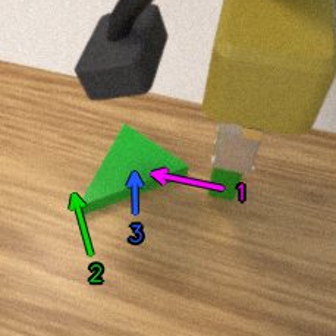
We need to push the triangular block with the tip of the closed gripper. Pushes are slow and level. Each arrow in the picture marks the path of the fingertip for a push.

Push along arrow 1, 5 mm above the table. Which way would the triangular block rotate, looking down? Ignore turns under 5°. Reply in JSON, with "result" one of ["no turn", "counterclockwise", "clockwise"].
{"result": "counterclockwise"}
